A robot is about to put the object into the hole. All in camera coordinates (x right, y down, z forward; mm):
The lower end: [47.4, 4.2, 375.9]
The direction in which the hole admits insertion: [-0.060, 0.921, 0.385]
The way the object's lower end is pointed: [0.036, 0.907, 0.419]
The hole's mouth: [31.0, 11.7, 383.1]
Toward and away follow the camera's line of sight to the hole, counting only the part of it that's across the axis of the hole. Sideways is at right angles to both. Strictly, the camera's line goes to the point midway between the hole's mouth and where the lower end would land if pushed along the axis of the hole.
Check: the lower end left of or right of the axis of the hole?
right
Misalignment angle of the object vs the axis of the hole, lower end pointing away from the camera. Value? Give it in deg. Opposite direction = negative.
3
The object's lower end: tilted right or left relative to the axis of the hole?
right
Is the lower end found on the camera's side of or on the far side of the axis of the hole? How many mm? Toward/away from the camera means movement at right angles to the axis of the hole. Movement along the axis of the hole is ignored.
camera's side, 1.5 mm
